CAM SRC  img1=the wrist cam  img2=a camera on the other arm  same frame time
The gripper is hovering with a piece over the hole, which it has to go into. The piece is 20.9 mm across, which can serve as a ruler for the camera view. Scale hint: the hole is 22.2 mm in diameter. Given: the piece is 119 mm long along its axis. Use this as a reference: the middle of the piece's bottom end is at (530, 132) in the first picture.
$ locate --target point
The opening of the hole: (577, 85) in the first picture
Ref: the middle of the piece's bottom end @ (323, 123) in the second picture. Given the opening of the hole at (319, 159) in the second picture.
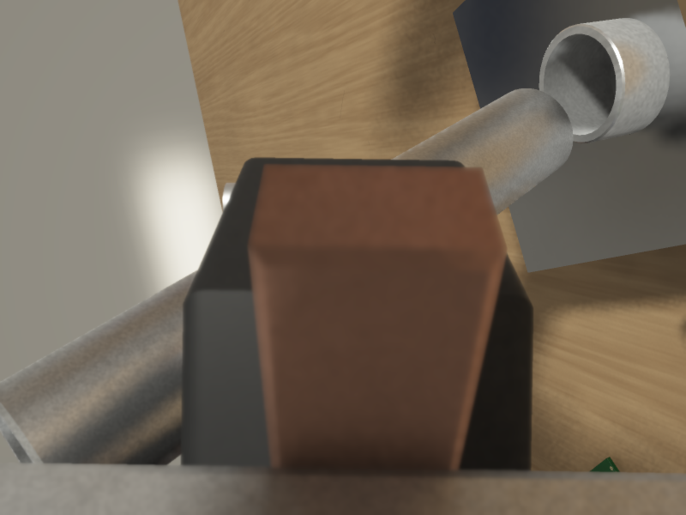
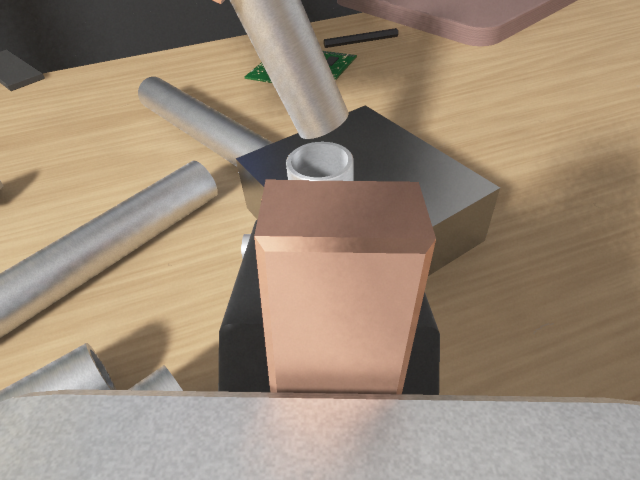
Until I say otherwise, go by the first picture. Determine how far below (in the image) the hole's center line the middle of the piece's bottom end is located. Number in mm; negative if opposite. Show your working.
Tip at (530, 132), hole at (577, 85)
Gap along the axis ≈ 10.1 mm
Pushed straight in, it lands at (564, 125)
Its miss has a component of 37.1 px toward the bottom of the picture
Scale that way ≈ 4.4 px/mm
Offset = 37.1 / 4.4 = 8.4 mm
So: 8.4

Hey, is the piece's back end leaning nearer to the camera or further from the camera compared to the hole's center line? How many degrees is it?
Nearer, 18°

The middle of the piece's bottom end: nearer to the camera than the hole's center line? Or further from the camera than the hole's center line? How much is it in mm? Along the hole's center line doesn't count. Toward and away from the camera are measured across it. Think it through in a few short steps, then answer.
The first picture: tip at (530, 132), hole at (577, 85)
The second picture: tip at (323, 123), hole at (319, 159)
Let g be the gap along the axis, d the offset away from the first picture's camera, and s the offset downward in the first picture
s ≈ 8.4 mm
In the first picture it looks 11.1 mm out along the axis: 0.73 g + 0.68 d - 0.03 s = 11.1
In the second picture it looks 2.6 mm across the axis (right is positive): 0.94 d - 0.33 s = 2.6
Solving: g = 10.2 mm, d = 5.7 mm
So: Further, 5.7 mm

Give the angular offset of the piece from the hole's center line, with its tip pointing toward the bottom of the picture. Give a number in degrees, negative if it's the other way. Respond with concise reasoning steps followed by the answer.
Tip at (530, 132)
50 mm back along its center line: (390, 225)
If it were straight, that would be at (332, 173)
The difference has a component of 56.6 px toward the bottom of the picture
At about 5.16 px/mm, that's 56.6 / 5.16 = 11.0 mm
Its back end leans asin(11.0 / 50) = 13° that way, so its tip points toward the top of the picture
So: -13
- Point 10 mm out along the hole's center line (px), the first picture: (542, 91)
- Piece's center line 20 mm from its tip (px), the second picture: (301, 75)
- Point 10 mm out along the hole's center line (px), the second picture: (318, 137)
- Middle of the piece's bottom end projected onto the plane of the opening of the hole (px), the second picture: (324, 145)

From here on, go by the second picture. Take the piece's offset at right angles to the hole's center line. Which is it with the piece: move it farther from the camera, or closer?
Move it closer to the camera, 9.9 mm.
